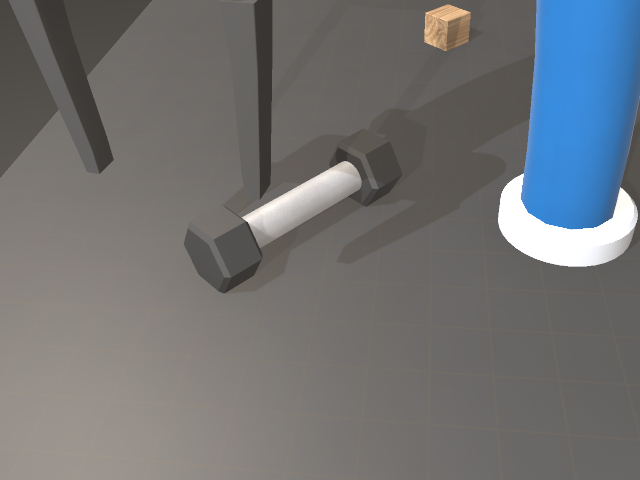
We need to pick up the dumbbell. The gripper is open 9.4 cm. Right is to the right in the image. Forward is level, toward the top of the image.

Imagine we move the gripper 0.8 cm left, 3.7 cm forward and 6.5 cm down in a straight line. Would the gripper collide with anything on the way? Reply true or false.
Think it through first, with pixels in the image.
Path of the gripper's tip: (176, 177) to (191, 226)
Height above the table: 8.9 cm to 2.4 cm
After 5.8 cm, a finger hits the dumbbell at (250, 234).
Answer: true
